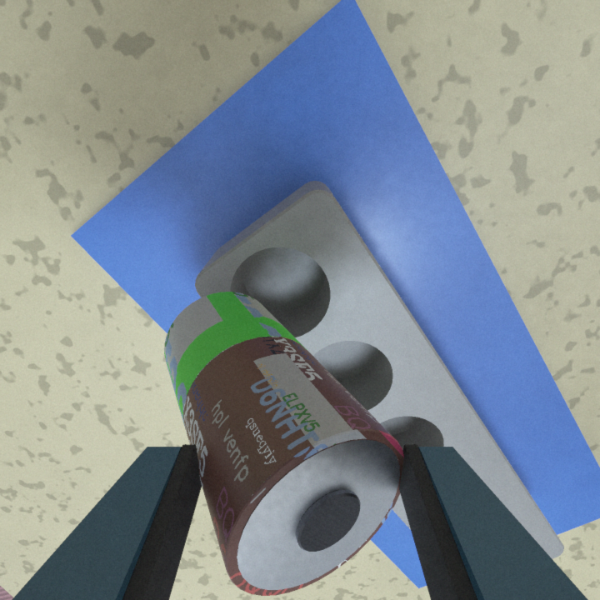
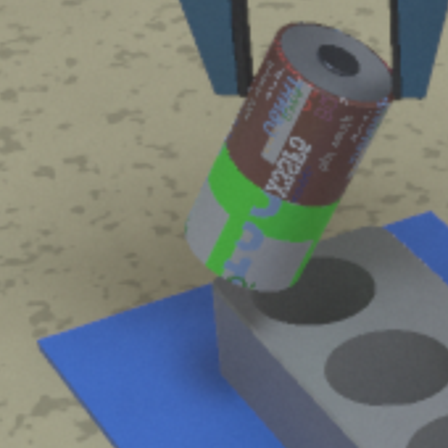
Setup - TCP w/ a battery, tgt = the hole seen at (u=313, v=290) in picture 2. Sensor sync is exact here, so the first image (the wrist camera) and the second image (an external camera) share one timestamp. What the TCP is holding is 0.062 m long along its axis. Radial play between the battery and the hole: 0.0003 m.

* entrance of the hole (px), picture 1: (280, 295)
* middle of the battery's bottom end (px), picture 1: (222, 343)
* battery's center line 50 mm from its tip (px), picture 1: (296, 466)
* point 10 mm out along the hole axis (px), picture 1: (278, 308)
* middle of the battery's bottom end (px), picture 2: (242, 249)
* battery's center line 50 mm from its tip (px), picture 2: (319, 98)
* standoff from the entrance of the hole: 1.74 cm
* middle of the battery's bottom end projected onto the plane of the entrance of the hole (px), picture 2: (247, 304)
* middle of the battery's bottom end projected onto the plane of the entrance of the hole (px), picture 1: (232, 317)

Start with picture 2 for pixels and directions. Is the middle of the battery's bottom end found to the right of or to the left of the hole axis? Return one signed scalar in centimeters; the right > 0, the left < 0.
-1.79

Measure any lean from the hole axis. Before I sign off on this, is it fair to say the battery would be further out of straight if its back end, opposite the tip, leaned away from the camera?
No

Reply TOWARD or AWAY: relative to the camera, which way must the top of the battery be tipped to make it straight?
AWAY

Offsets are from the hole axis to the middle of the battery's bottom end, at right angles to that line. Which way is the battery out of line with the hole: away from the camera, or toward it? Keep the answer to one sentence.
It is out of line toward the camera.

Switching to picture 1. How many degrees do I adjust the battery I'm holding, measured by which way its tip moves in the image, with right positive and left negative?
26°
